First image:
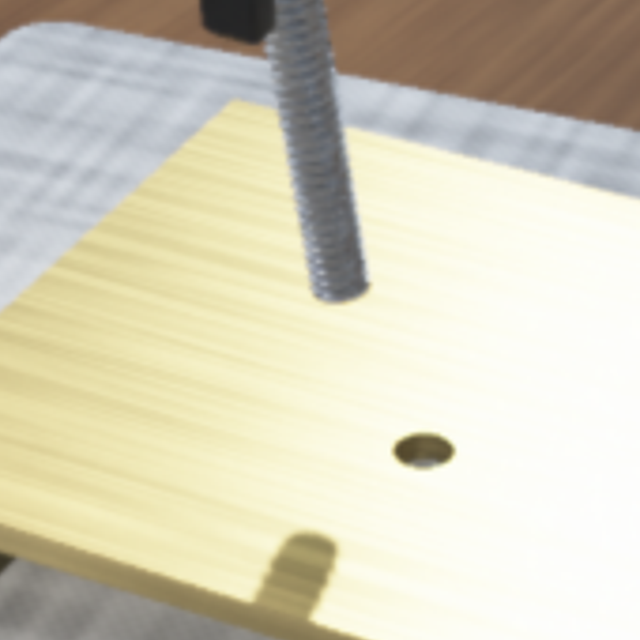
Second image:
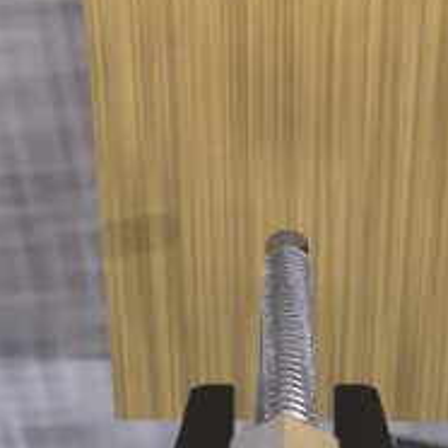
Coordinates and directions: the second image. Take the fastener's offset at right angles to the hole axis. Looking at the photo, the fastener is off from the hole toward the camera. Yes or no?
Yes

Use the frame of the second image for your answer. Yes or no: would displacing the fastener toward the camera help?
No

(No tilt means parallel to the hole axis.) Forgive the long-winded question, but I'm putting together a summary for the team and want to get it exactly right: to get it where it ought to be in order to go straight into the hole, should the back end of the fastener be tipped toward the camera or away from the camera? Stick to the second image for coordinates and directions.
Away
